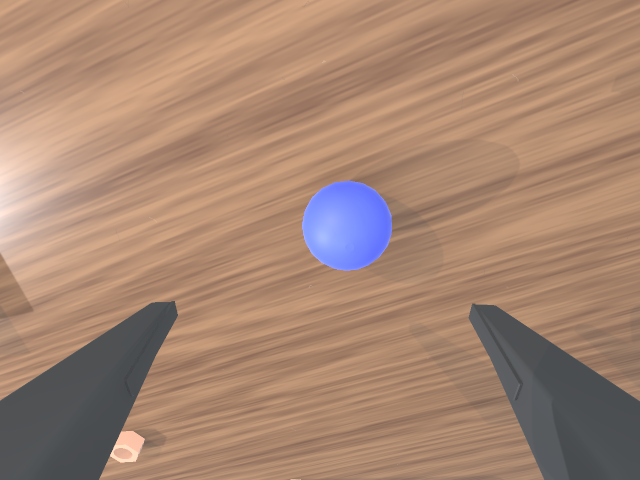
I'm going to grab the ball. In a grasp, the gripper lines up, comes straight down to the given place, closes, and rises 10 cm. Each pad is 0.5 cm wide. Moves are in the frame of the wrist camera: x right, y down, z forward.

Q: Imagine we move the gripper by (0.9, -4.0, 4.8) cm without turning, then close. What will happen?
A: It slips out as the fingers close.

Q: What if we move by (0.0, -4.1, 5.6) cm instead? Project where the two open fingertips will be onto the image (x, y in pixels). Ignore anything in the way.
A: (229, 187) and (414, 188)

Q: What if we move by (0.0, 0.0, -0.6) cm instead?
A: (166, 312) and (480, 315)

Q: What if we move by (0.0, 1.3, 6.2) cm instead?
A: (232, 310) and (411, 312)

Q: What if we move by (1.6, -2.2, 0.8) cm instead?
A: (241, 226) and (512, 228)

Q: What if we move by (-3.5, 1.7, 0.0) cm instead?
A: (46, 370) and (338, 373)

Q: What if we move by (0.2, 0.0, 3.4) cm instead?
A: (217, 290) and (435, 292)

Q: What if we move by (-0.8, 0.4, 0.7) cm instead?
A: (159, 318) and (433, 320)
